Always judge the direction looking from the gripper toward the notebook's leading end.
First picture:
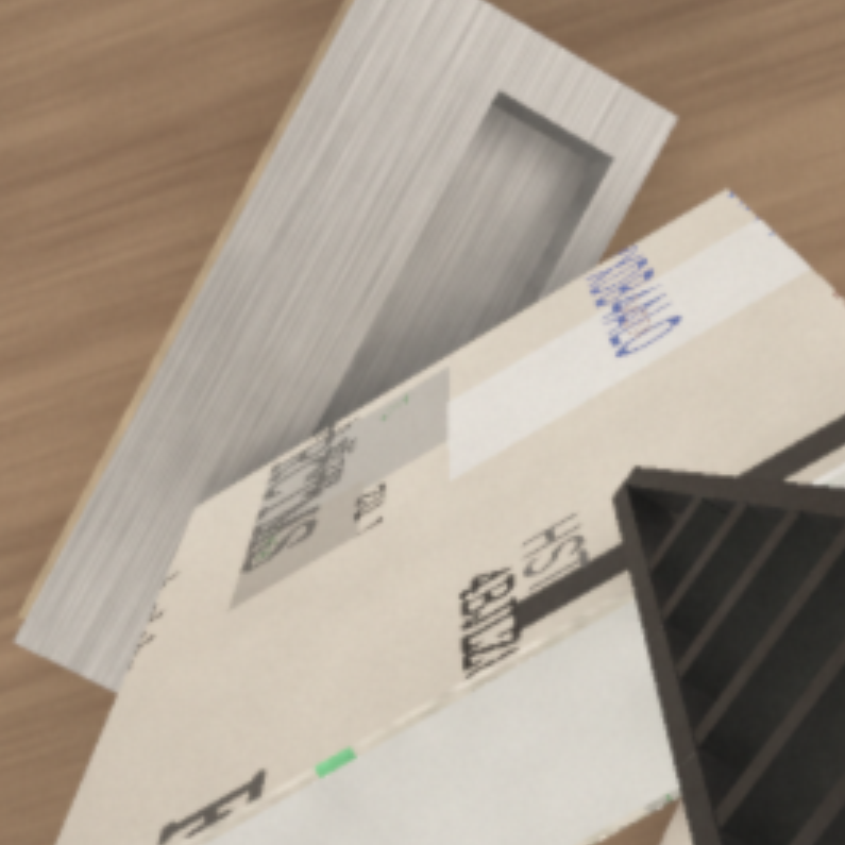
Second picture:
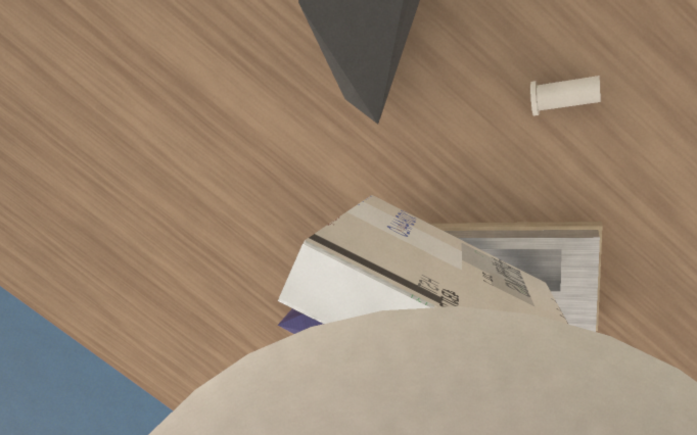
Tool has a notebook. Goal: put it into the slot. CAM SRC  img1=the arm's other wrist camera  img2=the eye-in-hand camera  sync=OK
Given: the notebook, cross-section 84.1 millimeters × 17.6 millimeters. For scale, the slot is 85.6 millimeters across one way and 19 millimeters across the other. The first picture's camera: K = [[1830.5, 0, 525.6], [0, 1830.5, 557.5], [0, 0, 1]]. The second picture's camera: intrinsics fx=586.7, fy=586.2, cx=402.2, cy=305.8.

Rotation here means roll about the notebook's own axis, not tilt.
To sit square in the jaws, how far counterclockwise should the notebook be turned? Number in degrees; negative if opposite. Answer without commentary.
+26.1
